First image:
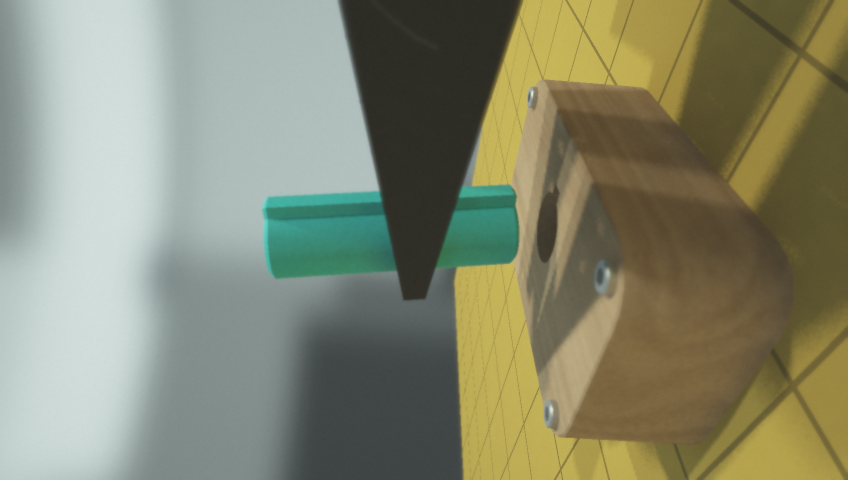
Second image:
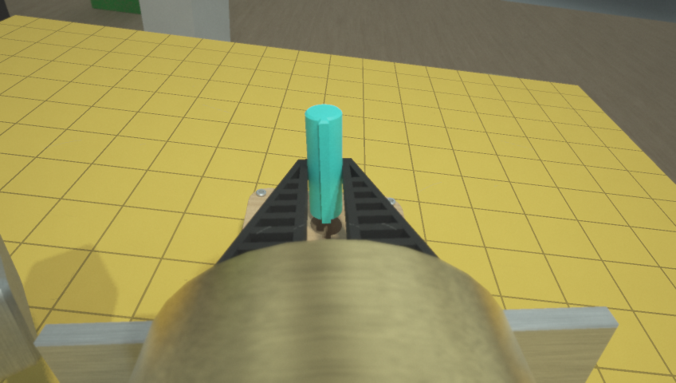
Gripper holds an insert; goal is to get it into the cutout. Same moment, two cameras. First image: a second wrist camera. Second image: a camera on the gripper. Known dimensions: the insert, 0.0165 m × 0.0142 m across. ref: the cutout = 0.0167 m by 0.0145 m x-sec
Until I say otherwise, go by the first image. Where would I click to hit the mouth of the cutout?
x=546, y=227
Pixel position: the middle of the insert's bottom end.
x=510, y=228
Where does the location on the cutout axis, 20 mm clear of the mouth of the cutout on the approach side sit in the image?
x=448, y=220
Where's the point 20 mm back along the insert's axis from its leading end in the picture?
x=412, y=234
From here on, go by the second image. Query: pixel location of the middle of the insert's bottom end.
x=326, y=211
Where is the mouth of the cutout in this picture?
x=326, y=224
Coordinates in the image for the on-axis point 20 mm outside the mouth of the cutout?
x=330, y=189
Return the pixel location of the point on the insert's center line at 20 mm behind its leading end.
x=325, y=172
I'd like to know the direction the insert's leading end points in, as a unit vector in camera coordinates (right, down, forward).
[0.01, 0.83, 0.56]
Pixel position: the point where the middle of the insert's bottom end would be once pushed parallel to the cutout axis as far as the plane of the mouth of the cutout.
x=324, y=223
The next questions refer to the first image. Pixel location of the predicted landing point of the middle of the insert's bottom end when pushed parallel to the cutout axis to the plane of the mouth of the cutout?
x=546, y=231
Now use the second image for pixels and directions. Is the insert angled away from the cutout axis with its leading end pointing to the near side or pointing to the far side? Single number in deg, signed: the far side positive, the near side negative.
-3
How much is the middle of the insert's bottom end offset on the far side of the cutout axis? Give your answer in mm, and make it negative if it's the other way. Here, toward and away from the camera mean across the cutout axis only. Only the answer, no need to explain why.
0
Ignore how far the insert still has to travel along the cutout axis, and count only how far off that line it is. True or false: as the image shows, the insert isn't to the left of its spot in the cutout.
False
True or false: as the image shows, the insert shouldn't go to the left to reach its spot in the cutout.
True
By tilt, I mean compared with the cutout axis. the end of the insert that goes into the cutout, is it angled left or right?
right
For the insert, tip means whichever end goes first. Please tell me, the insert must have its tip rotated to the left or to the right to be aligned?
To the left.
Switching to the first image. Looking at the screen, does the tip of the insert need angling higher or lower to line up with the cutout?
Lower
